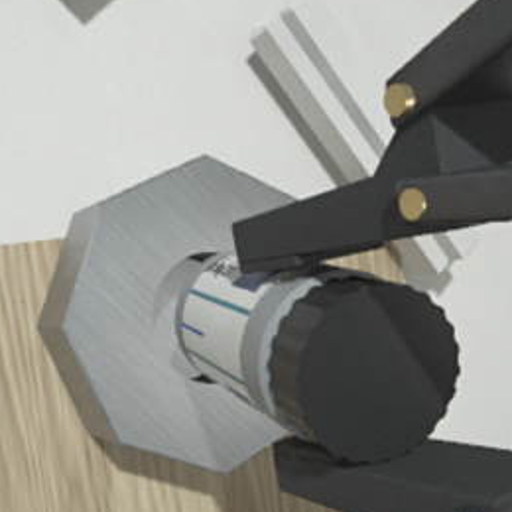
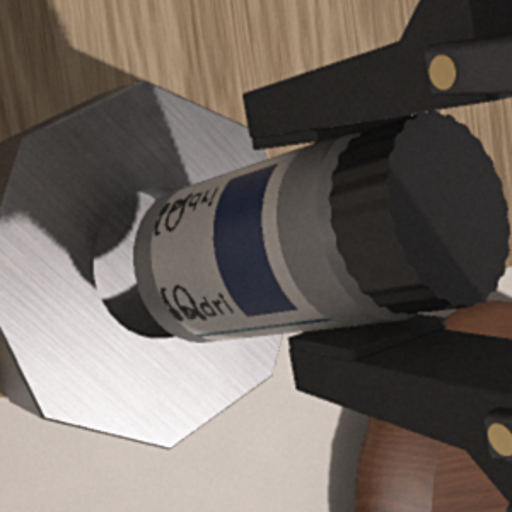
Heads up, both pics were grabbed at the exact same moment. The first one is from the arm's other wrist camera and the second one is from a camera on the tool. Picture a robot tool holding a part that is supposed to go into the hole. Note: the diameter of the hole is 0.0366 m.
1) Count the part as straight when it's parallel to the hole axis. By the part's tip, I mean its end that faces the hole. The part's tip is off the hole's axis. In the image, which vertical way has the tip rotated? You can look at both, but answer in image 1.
Up

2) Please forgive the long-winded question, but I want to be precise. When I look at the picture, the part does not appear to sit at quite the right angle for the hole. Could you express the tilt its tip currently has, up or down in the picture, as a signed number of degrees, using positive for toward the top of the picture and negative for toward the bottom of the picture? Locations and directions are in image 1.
+10°

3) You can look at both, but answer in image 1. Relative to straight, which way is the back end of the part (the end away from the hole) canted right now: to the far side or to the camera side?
Camera side
